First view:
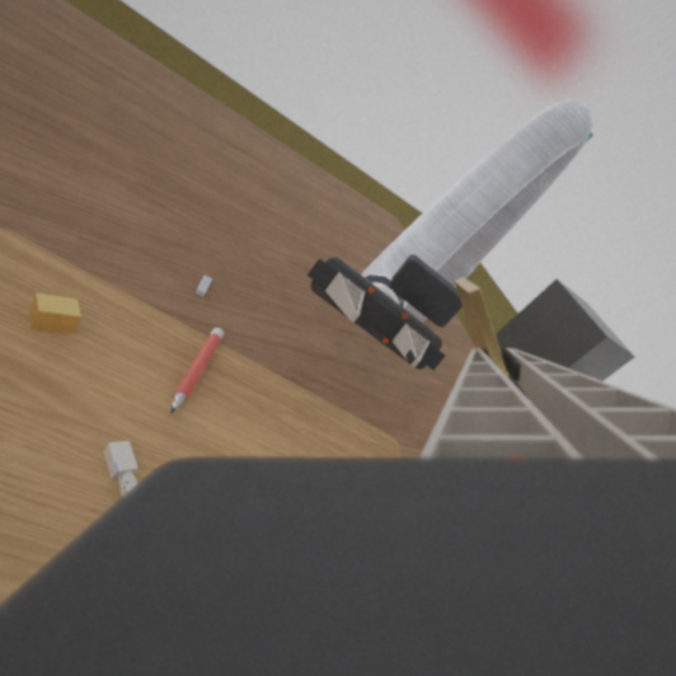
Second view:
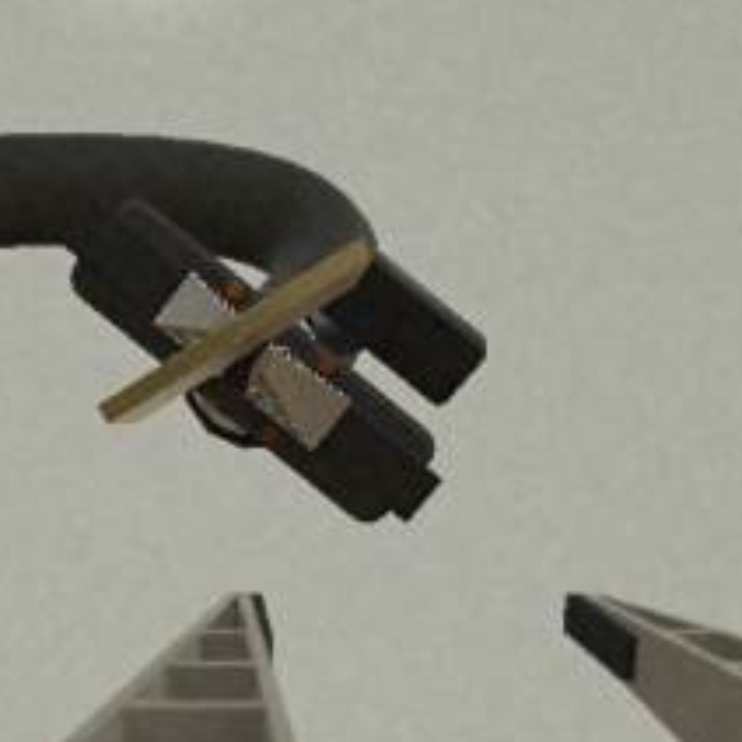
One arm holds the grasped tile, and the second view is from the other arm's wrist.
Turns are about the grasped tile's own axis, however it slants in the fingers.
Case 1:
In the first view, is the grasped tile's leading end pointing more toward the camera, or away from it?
Away
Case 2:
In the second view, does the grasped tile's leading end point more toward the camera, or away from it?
Toward
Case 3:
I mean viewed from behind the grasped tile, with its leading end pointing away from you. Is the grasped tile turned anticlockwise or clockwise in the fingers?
Anticlockwise
